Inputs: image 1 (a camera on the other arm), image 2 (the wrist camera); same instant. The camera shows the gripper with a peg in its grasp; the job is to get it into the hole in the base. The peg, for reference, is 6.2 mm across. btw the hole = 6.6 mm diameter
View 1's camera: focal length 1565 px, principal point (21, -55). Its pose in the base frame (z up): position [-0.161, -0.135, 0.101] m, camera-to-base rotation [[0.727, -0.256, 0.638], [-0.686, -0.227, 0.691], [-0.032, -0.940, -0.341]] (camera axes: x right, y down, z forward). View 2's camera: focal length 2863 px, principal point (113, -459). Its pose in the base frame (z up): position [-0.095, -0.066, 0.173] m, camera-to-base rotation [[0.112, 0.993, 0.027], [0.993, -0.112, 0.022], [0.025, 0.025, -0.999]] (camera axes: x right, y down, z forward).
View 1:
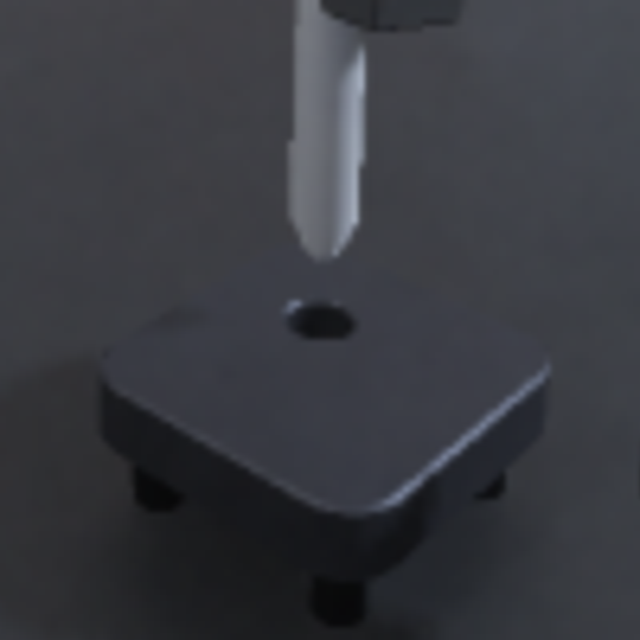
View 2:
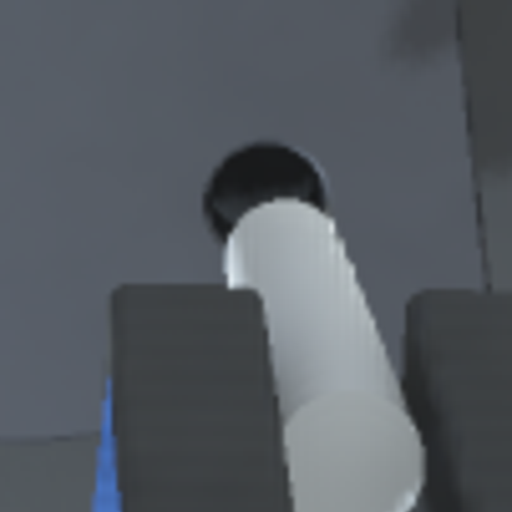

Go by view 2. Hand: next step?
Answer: It's lined up and straight, so slide it straight in.
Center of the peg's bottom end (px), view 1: (322, 251)
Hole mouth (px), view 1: (320, 319)
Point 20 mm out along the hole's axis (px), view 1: (327, 133)
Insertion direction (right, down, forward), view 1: [0.03, 0.94, 0.34]
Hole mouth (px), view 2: (267, 204)
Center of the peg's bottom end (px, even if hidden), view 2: (278, 240)
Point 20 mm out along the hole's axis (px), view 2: (300, 309)
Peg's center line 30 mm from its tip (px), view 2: (338, 430)
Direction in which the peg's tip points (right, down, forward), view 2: [-0.03, -0.03, 1.00]
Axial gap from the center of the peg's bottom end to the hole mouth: 7.5 mm
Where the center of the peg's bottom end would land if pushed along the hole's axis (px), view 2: (267, 204)
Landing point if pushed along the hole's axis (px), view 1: (320, 319)
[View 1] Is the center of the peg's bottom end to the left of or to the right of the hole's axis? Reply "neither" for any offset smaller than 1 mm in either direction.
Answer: neither
